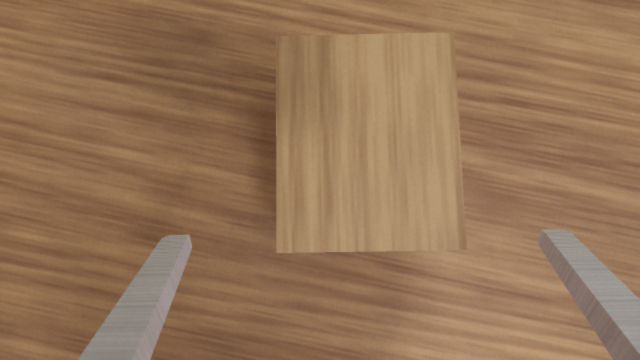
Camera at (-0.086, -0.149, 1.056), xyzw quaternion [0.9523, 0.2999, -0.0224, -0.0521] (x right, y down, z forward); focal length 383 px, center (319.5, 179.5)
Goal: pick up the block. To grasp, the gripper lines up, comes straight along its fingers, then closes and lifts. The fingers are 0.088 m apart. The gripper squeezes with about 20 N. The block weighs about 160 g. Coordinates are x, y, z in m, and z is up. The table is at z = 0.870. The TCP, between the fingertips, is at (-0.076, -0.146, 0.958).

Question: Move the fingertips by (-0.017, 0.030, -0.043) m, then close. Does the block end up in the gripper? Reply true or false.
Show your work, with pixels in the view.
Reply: Open fingertips: (241, 142) and (477, 138)
Their height above the table: 0.045 m
Way in: clear.
The fingers overlap it by 0.039 m from their tips.
Width at the pads: 0.054 m
Once gripped, the pads press on it head-on.
Weight: about 160 g
Center of mass: (357, 159)
The pads can hold that.
Answer: true
